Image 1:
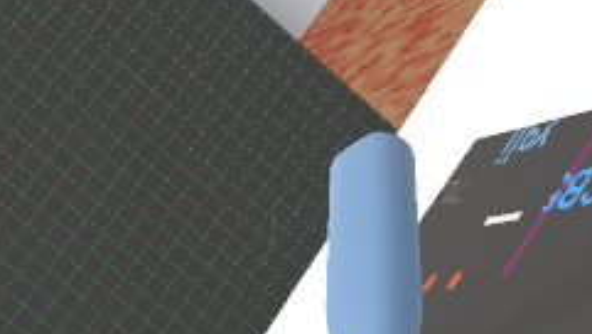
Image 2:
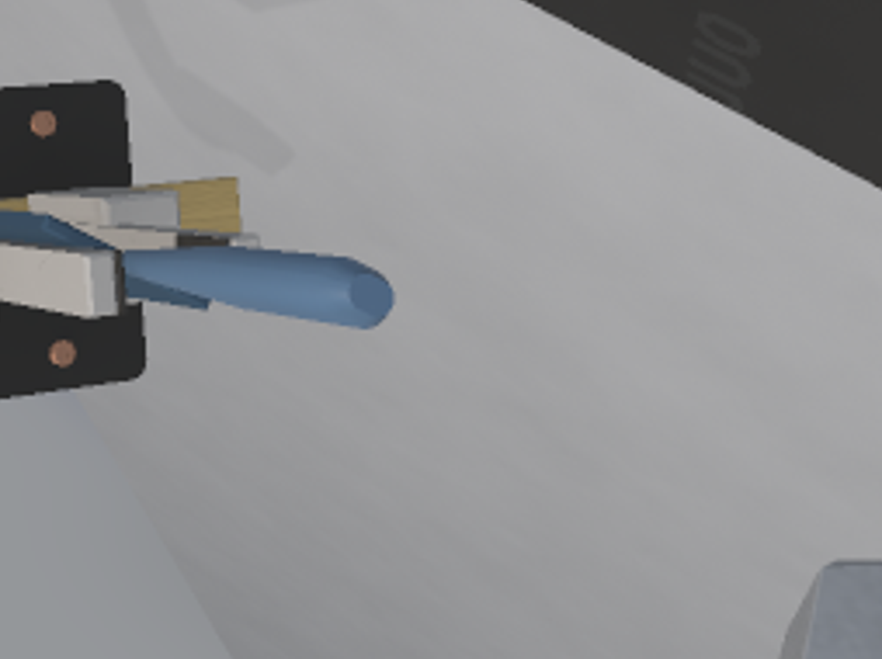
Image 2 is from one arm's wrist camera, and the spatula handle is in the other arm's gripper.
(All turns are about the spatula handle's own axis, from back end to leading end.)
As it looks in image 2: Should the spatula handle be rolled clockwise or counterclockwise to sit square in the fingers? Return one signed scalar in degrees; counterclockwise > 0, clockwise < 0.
30.5
